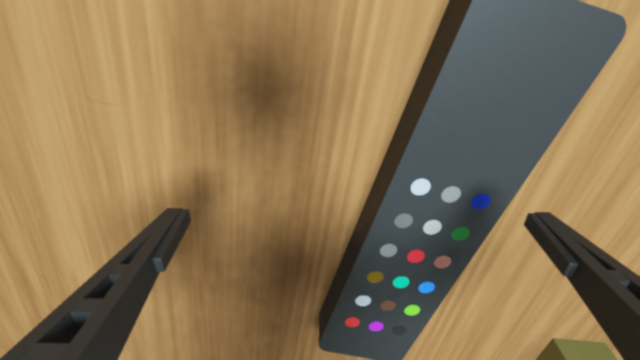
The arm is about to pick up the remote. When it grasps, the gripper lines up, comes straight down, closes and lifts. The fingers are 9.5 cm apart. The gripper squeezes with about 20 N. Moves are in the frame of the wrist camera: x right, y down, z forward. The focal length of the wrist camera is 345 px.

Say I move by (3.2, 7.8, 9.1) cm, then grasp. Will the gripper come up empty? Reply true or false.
true
